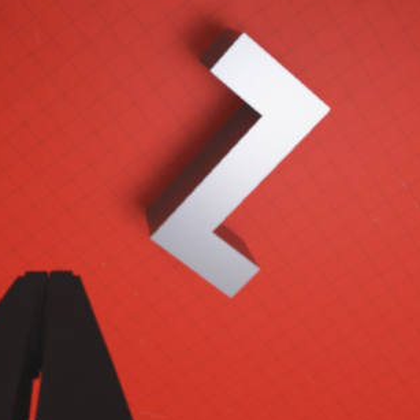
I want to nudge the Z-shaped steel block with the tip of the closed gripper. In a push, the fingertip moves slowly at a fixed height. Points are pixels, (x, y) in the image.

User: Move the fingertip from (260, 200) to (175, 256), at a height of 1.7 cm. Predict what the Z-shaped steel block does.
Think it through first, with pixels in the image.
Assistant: In the image, it goes mostly left.
The center of mass is at (229, 164).
The push's line passes below the center of mass.
Pushing left, below the center of mass, turns it clockwise.
Answer: It slides, and turns clockwise by about 20° (seen from above).
